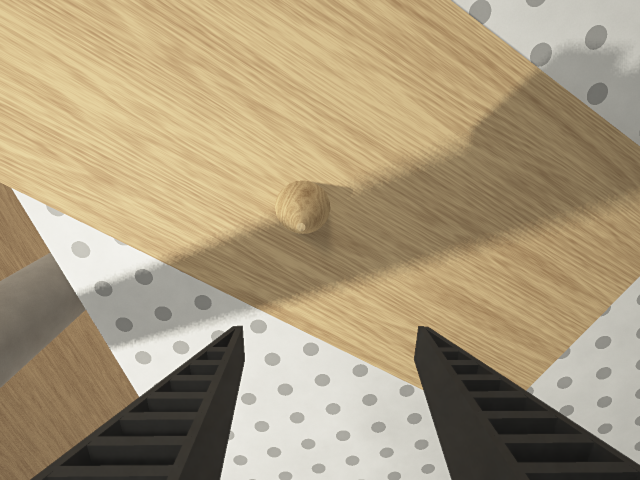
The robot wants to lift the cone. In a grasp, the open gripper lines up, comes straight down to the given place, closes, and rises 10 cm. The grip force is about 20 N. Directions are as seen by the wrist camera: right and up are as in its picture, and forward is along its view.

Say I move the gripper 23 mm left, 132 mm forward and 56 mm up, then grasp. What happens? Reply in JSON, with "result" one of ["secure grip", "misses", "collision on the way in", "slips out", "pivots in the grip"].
{"result": "secure grip"}

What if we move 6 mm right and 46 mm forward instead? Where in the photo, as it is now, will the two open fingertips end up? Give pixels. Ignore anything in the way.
(273, 317) and (403, 318)

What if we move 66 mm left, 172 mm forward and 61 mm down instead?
(209, 356) and (287, 356)
